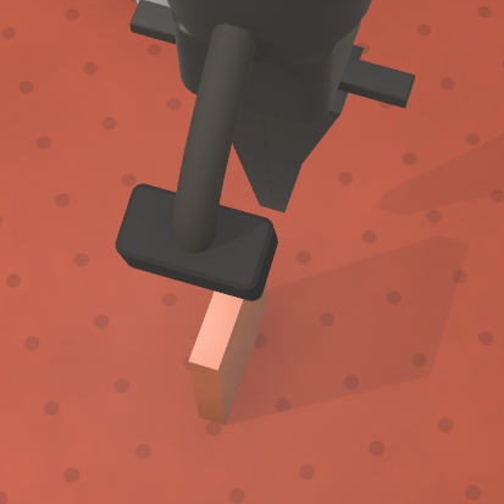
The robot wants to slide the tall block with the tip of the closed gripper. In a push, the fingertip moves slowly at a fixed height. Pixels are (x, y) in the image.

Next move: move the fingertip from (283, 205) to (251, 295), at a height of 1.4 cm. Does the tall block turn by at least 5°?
No
